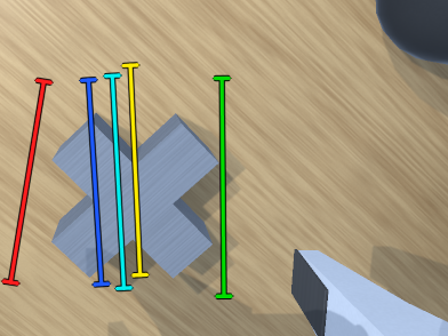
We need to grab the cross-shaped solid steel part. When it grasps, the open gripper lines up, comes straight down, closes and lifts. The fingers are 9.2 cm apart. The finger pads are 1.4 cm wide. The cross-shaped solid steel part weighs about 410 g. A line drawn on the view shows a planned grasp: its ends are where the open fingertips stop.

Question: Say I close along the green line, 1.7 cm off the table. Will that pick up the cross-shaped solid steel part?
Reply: No.
